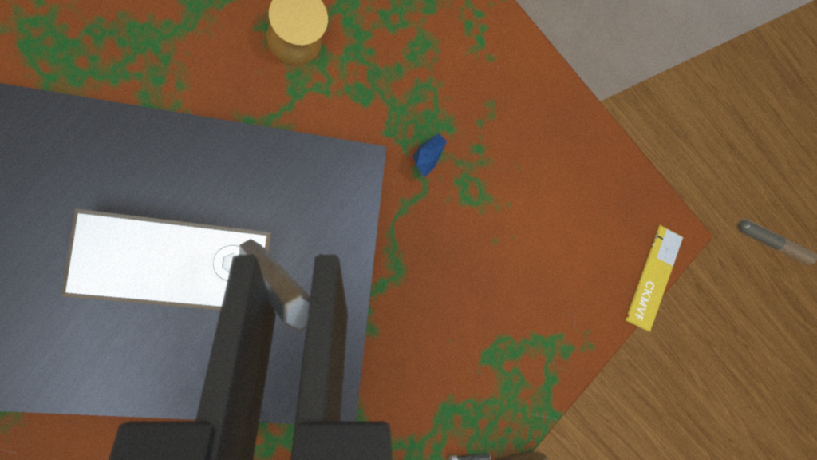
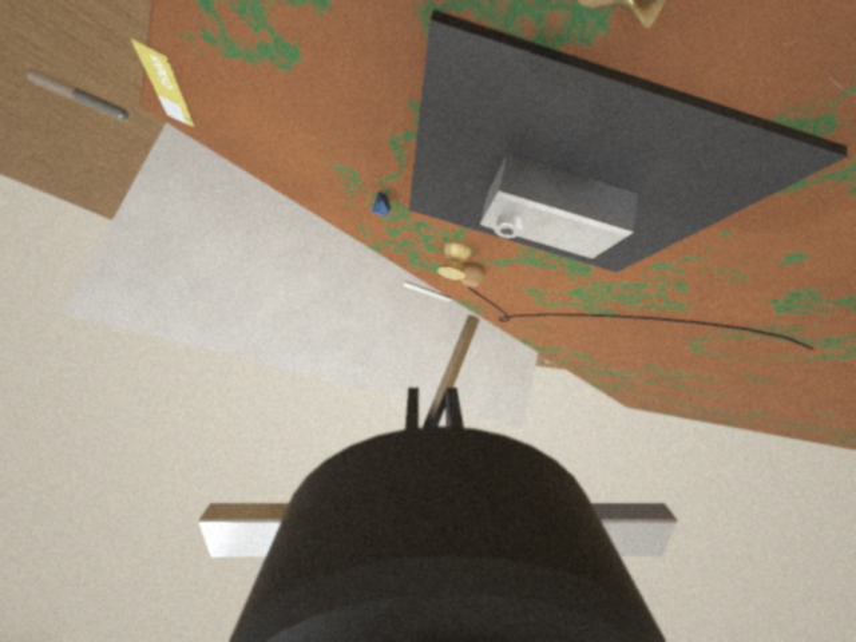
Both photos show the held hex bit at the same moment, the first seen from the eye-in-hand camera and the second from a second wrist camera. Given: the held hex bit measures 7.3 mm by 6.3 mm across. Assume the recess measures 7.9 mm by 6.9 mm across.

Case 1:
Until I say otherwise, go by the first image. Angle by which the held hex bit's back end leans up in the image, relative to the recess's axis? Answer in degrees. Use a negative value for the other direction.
-13
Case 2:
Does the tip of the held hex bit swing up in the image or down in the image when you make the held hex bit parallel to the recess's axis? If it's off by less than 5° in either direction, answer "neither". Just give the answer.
down
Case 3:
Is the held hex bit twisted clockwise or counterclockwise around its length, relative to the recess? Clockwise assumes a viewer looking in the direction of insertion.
counterclockwise
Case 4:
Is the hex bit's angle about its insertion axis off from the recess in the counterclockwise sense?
Yes.
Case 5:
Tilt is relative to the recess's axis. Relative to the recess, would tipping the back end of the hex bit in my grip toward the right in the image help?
No
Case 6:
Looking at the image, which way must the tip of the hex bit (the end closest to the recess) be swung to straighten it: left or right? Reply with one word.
right
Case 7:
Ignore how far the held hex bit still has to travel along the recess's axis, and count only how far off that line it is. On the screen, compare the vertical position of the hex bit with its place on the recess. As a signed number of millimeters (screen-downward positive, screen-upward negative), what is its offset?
-3.4 mm
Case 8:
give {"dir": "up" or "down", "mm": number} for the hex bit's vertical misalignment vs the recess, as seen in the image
{"dir": "up", "mm": 3.4}
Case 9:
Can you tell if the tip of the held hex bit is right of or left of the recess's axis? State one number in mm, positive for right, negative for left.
6.3
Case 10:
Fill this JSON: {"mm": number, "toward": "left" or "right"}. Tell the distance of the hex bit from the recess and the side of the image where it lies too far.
{"mm": 6.3, "toward": "right"}
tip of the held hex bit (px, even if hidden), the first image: x=250, y=250
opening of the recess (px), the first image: x=231, y=263
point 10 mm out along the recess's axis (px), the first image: x=231, y=262
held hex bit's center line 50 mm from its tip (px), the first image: x=285, y=295
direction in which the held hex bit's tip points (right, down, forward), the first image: [-0.39, -0.16, 0.90]
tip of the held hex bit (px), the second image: x=473, y=318
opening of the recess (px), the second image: x=506, y=231
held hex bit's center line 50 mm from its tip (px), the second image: x=436, y=411
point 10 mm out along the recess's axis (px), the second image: x=503, y=248
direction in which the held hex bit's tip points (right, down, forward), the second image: [0.39, -0.82, 0.42]
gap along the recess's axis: 49.6 mm
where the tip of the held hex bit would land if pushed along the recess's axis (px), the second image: x=493, y=231
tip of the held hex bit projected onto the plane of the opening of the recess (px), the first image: x=249, y=254
